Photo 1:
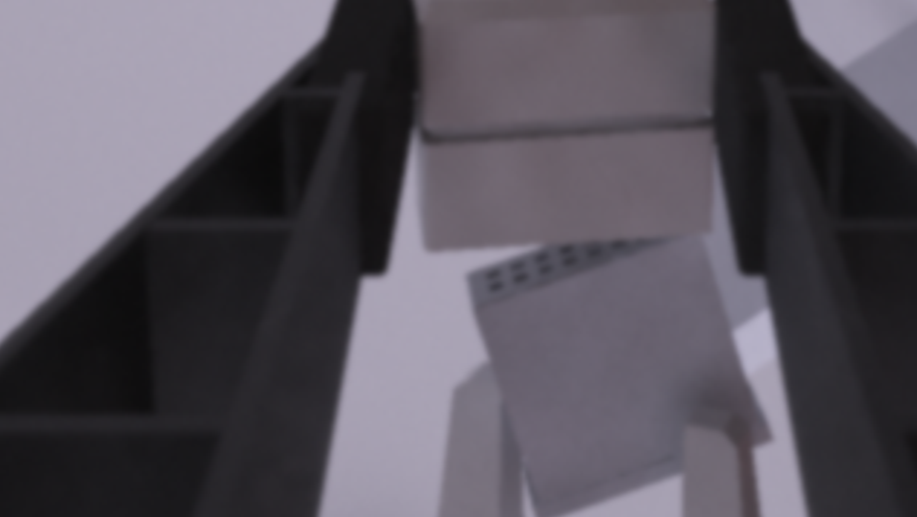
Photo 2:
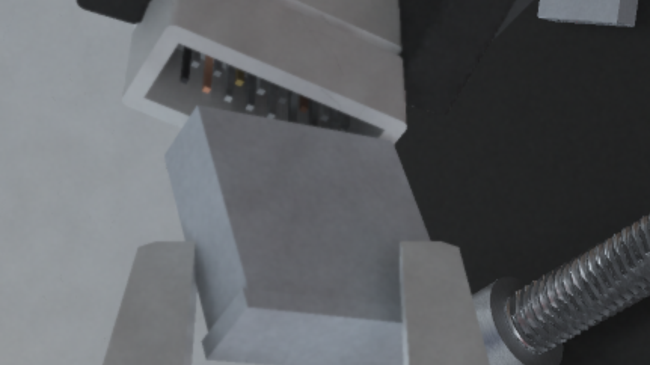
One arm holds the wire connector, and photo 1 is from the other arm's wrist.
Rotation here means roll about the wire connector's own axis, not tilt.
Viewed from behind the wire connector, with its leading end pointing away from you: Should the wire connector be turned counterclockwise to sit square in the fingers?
Yes
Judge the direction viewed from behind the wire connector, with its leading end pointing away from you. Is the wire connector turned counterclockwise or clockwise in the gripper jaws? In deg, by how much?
Clockwise, 30 degrees
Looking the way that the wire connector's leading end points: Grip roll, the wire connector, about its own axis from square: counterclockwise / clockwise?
Clockwise
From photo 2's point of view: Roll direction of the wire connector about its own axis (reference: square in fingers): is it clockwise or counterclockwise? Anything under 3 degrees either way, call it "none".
Clockwise
